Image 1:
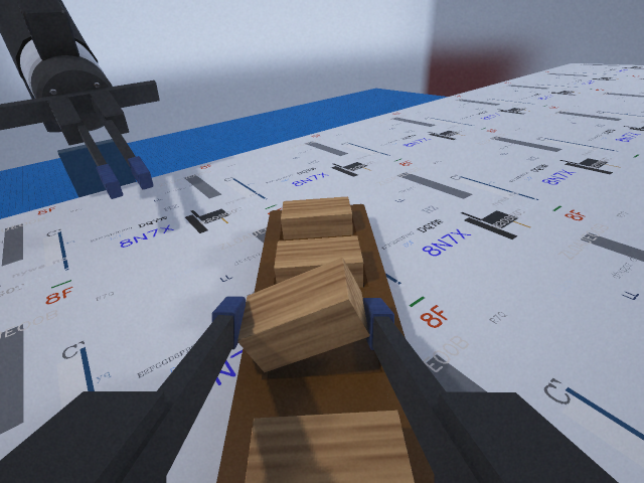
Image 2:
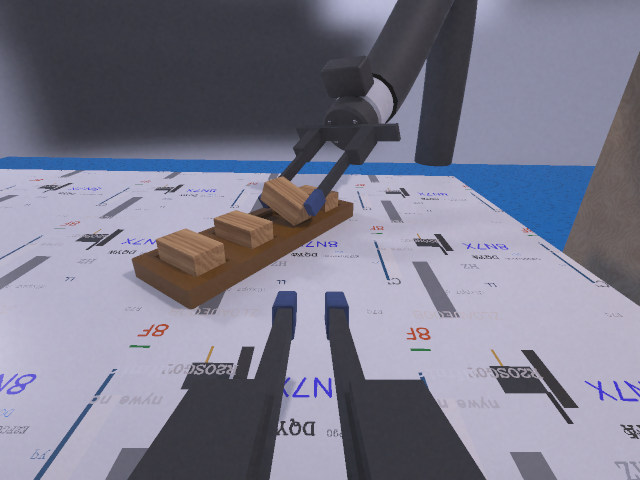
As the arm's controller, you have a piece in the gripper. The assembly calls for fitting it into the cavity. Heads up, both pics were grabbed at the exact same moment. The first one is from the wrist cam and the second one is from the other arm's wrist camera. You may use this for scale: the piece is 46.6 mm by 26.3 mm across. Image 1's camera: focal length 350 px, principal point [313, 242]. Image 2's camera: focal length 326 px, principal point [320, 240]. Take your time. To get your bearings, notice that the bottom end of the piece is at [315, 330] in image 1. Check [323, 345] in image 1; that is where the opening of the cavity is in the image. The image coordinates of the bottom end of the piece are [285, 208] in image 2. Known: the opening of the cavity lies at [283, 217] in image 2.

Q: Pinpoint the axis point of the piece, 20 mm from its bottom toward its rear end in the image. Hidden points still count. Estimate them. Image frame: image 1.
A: [293, 299]
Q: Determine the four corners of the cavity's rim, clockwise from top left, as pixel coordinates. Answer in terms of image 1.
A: [272, 326], [372, 320], [382, 368], [266, 375]
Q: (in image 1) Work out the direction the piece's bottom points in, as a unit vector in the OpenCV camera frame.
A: [0.44, 0.76, 0.48]
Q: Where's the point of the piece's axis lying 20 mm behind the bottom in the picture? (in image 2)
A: [290, 192]
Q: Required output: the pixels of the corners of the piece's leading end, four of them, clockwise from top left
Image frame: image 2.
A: [260, 199], [277, 193], [310, 217], [294, 226]
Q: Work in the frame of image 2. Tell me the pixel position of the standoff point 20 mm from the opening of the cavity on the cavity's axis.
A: [283, 198]
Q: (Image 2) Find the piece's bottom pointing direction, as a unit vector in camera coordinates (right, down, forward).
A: [-0.32, 0.73, 0.60]
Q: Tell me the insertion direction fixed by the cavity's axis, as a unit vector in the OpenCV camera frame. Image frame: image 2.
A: [-0.02, 0.90, 0.43]
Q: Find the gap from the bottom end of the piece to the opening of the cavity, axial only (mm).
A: 9.7 mm
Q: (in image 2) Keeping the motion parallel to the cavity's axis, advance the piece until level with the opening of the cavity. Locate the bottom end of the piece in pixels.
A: [285, 217]
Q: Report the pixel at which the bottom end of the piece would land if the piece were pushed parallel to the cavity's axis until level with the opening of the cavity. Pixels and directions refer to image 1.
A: [316, 346]
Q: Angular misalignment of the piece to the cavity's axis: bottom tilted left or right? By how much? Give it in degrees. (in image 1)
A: right, 22°
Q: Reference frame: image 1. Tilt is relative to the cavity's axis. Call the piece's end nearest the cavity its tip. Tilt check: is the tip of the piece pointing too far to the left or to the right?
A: right
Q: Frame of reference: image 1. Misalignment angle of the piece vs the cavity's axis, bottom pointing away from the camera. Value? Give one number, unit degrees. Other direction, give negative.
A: -1
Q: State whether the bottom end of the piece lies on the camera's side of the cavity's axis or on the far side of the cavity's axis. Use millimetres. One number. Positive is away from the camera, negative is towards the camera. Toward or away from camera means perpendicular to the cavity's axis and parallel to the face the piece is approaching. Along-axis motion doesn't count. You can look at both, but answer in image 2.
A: -1.8
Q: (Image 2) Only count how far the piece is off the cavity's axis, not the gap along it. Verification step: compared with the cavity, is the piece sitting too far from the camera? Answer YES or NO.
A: NO
